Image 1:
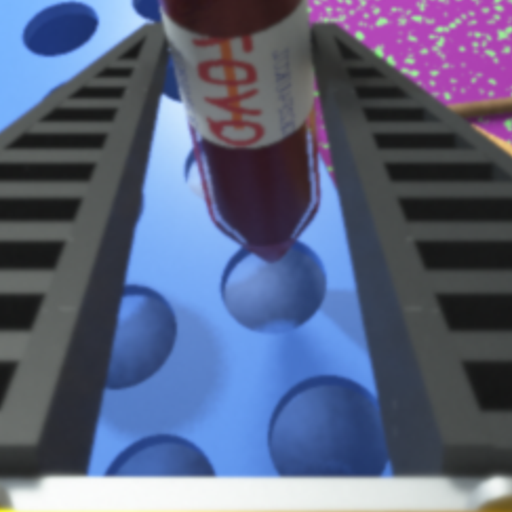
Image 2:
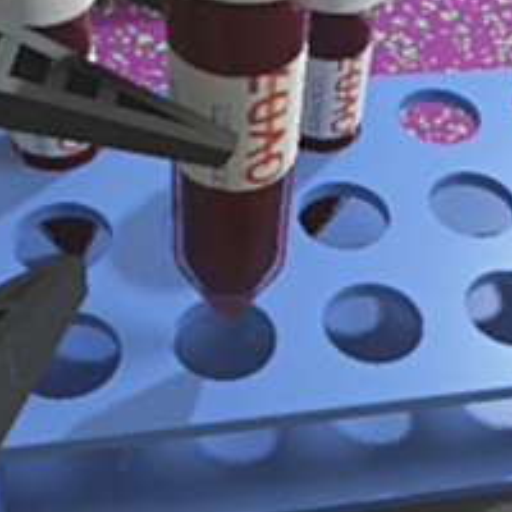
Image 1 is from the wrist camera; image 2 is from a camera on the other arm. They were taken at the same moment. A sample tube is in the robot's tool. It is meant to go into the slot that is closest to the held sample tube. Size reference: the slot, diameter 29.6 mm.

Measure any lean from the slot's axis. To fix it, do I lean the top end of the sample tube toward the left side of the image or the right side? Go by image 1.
Left side

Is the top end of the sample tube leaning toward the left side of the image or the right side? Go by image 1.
Right side

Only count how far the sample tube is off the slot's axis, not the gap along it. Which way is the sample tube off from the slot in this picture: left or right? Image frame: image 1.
right

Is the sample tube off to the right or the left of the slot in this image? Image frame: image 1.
The right

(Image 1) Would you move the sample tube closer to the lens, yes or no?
Yes
